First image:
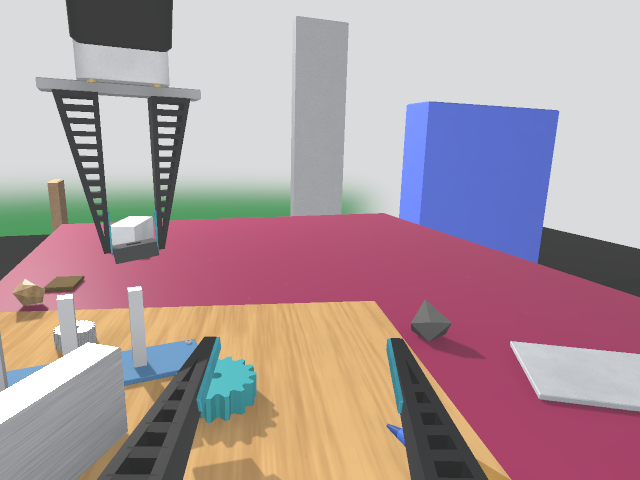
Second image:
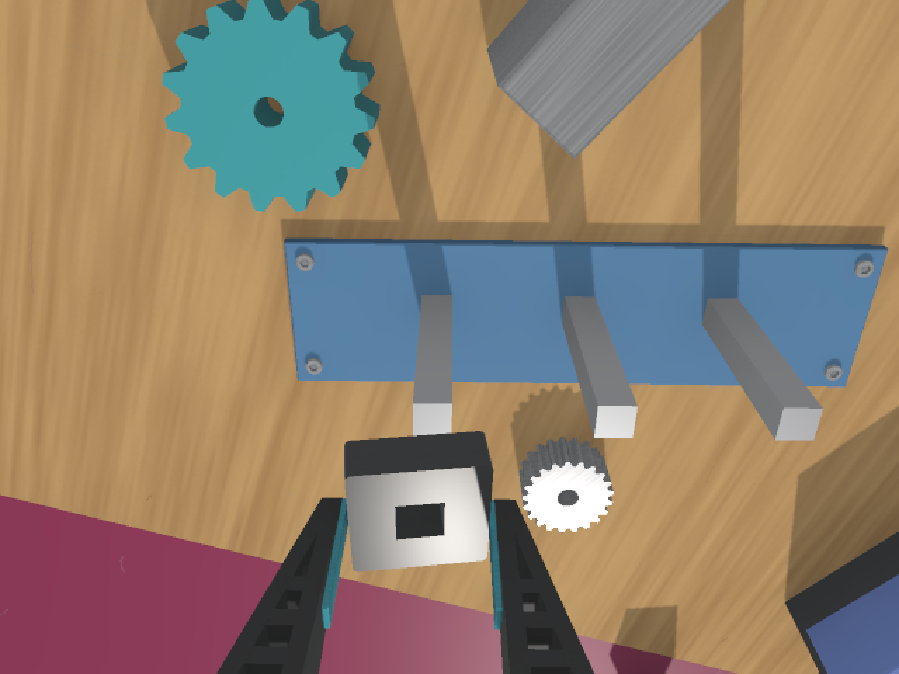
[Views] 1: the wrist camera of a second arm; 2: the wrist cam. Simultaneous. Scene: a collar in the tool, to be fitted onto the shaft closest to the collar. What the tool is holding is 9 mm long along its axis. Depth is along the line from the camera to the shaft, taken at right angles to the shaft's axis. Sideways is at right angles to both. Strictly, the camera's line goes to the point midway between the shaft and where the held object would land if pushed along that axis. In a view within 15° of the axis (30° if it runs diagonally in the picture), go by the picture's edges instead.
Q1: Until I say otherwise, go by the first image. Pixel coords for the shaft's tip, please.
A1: (134, 288)
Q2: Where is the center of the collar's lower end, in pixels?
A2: (136, 257)
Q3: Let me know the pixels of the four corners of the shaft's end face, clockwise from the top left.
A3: (127, 287), (141, 286), (142, 290), (128, 291)
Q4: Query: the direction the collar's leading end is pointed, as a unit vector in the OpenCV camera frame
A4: [0.14, 0.98, 0.17]
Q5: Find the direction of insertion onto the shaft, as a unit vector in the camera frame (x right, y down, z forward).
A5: [-0.03, 0.97, 0.22]
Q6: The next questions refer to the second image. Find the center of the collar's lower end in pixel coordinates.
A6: (415, 484)
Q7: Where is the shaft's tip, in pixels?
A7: (432, 420)
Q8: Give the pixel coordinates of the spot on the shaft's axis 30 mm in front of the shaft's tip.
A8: (428, 515)
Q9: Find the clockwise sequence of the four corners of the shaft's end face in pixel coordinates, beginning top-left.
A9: (412, 403), (452, 403), (451, 436), (413, 435)
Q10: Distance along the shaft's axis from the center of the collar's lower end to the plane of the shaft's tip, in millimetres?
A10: 21.4 mm
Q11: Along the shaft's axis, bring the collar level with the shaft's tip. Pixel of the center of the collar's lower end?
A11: (420, 419)
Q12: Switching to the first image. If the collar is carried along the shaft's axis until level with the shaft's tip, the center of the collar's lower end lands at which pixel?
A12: (139, 288)
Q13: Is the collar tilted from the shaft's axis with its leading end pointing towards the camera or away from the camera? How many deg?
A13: 7° towards
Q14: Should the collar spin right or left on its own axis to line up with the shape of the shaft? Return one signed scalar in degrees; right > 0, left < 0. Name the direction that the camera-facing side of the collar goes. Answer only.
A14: 0
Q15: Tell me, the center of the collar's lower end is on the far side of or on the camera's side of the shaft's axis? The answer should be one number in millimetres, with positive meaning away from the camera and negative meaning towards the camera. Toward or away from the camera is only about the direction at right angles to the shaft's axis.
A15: 0.1
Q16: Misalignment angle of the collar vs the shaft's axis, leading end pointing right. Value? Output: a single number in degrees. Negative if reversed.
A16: 8
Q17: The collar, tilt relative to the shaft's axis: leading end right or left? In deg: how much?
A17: 8° right
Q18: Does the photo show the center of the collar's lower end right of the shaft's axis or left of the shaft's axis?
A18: right
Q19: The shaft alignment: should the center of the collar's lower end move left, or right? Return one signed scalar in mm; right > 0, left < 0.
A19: -2.6
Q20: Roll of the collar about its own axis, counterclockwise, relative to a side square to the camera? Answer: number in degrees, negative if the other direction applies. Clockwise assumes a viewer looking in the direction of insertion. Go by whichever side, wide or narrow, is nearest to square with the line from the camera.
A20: 2
